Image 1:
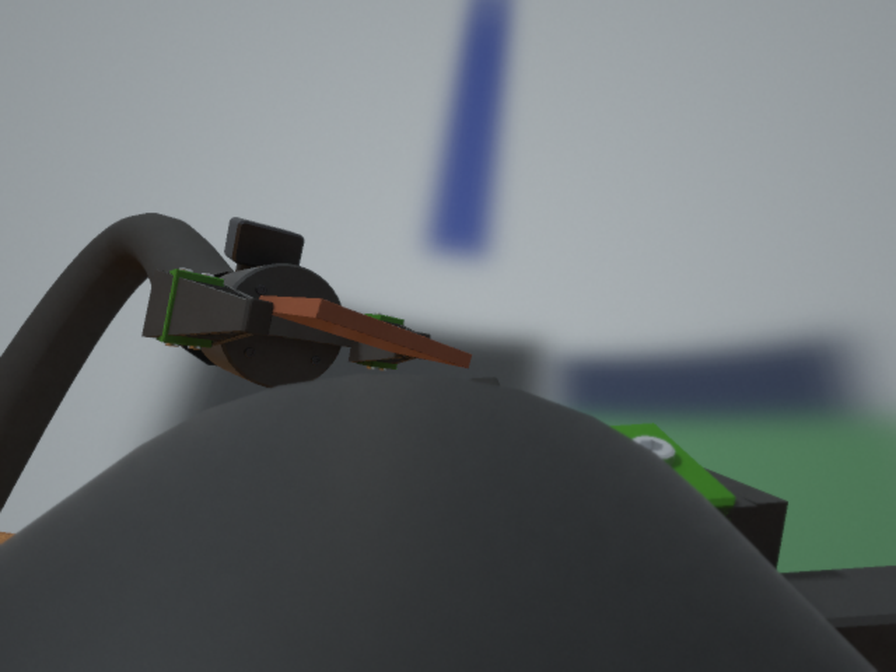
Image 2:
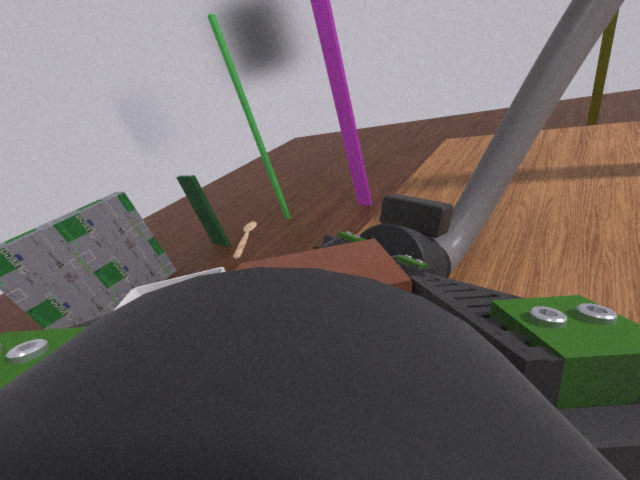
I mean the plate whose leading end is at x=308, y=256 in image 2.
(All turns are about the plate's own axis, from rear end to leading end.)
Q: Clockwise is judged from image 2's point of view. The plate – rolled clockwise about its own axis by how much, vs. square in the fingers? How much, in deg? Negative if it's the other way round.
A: -7
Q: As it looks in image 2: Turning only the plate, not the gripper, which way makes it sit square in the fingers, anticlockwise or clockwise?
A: clockwise
